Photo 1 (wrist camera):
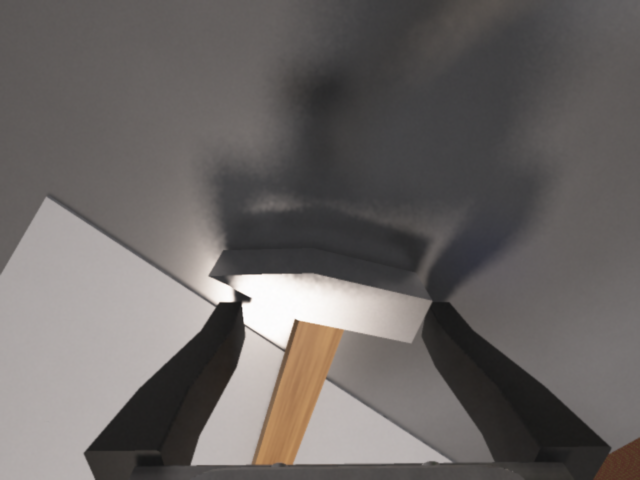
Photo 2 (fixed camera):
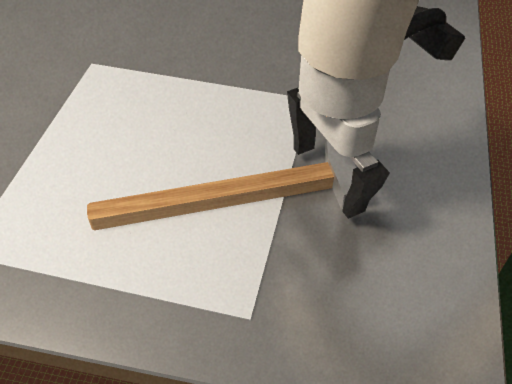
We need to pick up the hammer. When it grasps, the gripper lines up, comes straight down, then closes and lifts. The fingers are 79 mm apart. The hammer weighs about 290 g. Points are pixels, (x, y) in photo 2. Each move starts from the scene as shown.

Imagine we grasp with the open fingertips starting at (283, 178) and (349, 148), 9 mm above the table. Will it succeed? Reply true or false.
false

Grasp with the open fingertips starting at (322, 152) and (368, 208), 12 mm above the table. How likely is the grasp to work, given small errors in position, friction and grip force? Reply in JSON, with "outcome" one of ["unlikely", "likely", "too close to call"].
{"outcome": "unlikely"}

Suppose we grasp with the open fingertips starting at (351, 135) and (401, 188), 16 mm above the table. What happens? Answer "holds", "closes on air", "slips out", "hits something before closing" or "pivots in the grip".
closes on air

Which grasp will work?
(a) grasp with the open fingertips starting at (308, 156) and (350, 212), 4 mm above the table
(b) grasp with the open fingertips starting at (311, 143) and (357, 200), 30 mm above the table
(a)
